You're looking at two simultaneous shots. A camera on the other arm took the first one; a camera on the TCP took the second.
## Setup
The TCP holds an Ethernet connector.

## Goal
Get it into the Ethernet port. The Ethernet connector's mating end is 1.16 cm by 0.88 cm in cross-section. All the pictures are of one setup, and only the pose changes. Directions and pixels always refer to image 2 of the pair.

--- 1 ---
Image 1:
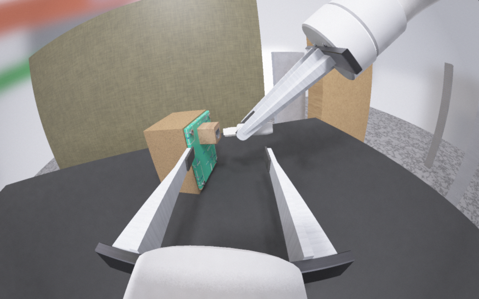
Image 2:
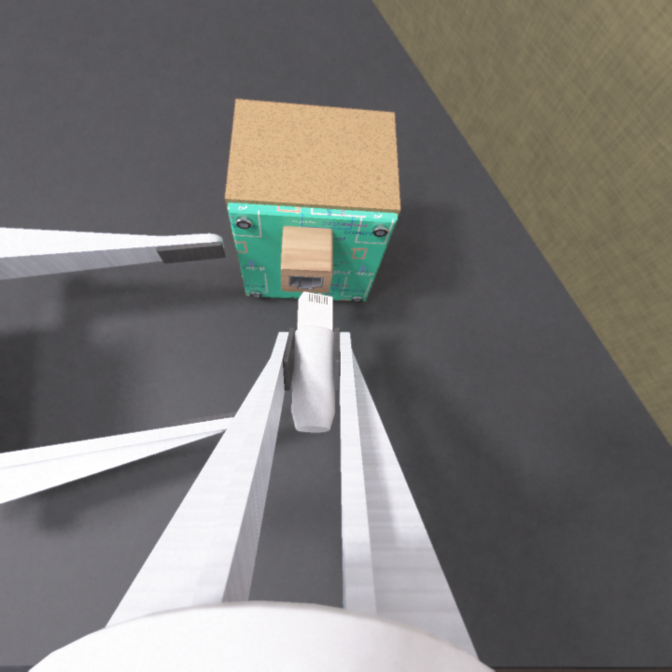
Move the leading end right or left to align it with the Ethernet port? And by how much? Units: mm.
left, 4 mm

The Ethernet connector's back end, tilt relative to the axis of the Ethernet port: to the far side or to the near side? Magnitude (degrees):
near side, 3.3°

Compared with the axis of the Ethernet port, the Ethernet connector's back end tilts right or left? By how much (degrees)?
0.0°

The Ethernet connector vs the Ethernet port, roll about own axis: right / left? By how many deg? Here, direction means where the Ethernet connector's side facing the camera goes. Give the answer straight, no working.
right, 15.8°

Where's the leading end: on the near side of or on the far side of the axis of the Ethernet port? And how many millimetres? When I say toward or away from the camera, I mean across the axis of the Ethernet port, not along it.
0 mm
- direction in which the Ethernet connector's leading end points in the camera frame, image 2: [0.00, -0.91, 0.40]

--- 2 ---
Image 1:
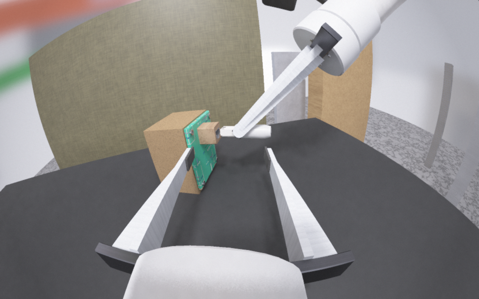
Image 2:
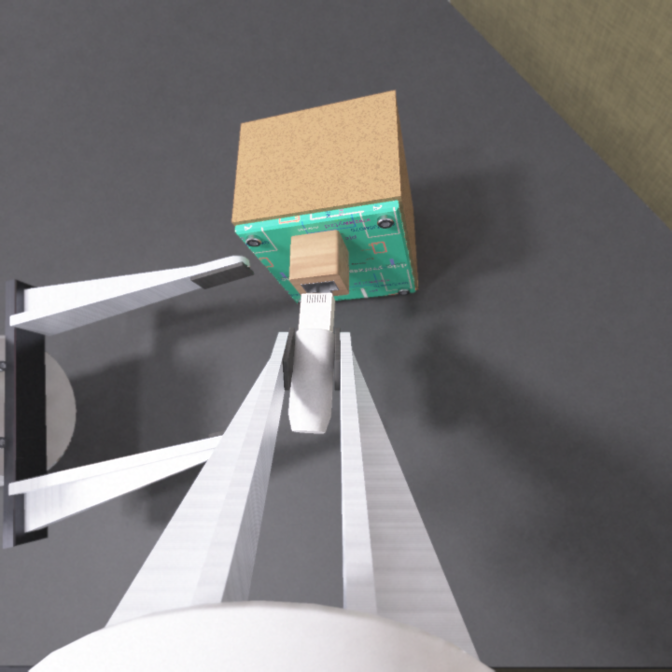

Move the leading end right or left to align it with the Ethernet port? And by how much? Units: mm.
0 mm

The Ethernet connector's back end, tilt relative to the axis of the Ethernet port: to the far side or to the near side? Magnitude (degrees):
far side, 1.8°

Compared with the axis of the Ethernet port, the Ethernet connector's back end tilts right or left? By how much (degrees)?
left, 3.0°

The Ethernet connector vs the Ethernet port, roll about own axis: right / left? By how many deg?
right, 4.1°

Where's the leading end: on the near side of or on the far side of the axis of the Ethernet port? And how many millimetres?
near side, 2 mm
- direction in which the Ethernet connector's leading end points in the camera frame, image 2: [0.06, -0.95, 0.30]

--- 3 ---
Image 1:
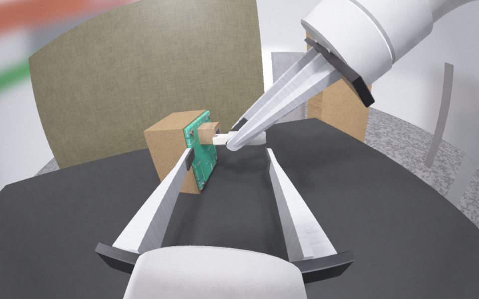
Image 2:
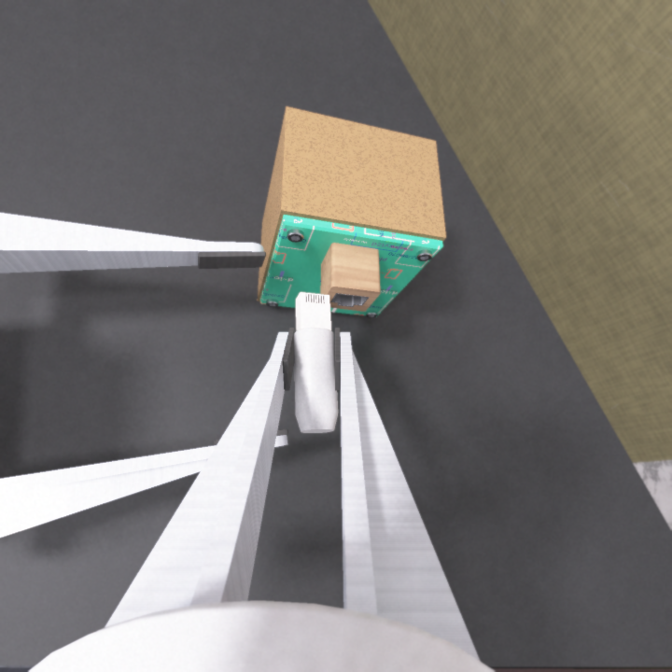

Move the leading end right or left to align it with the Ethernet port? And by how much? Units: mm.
right, 15 mm

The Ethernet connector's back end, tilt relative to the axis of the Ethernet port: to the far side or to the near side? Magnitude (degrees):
far side, 0.8°

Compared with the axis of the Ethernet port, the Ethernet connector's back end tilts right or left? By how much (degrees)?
right, 2.9°

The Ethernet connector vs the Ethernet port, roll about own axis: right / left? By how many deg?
right, 3.8°

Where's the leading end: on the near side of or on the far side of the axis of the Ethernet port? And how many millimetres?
near side, 3 mm
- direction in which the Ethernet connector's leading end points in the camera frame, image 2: [-0.05, -0.94, 0.33]

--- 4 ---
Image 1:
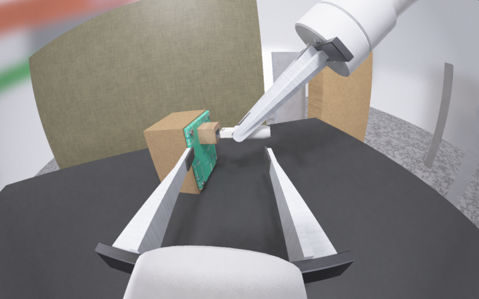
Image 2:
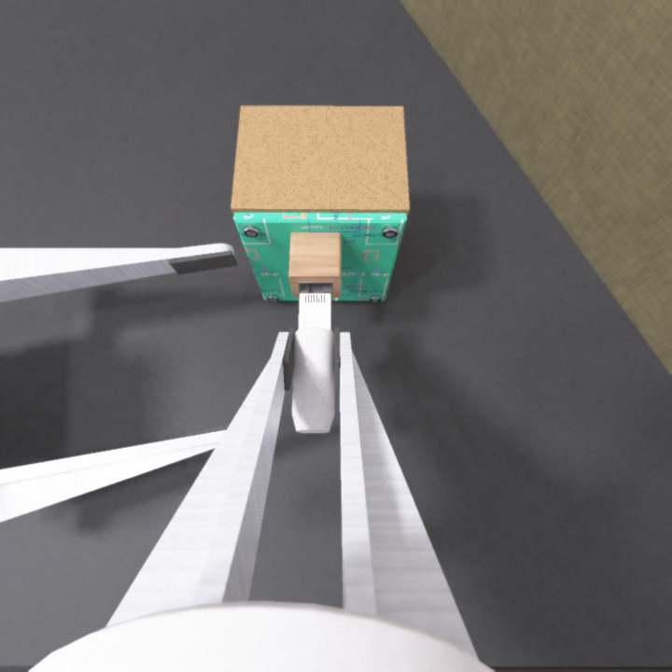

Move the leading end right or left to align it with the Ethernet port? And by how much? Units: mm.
0 mm

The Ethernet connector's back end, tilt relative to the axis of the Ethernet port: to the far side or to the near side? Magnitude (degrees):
0.0°

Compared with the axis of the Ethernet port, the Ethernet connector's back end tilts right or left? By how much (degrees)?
0.0°

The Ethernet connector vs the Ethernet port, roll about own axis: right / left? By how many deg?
0.0°

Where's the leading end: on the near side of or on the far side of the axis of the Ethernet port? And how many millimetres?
0 mm
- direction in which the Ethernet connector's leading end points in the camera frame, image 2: [0.00, -0.94, 0.33]

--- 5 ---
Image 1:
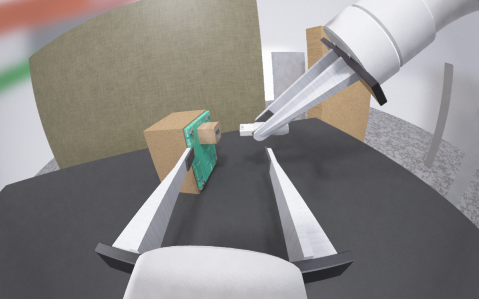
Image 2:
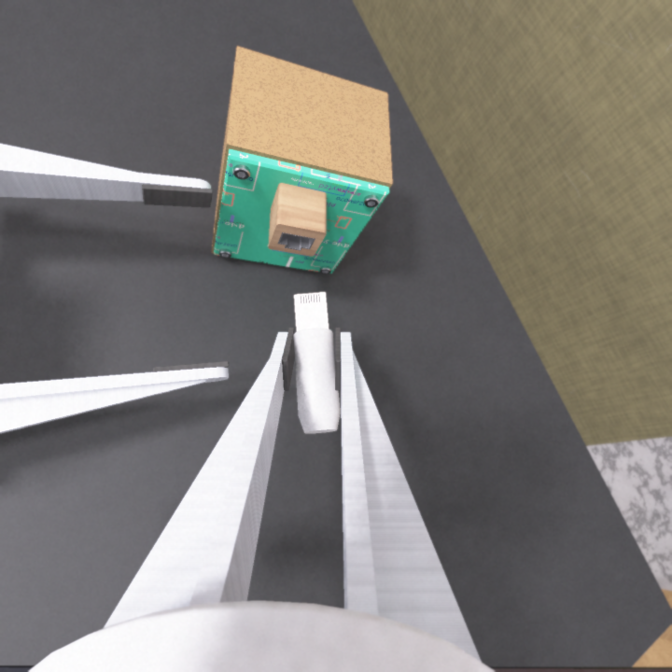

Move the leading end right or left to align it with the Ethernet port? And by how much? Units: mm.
left, 6 mm

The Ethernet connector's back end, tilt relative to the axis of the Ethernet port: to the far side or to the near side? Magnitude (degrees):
far side, 1.6°

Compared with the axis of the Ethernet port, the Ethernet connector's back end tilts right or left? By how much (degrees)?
right, 5.3°

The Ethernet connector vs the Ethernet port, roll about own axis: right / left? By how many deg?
left, 18.9°

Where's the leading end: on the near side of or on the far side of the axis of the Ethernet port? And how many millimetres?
far side, 2 mm
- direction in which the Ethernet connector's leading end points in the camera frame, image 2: [-0.09, -0.95, 0.30]
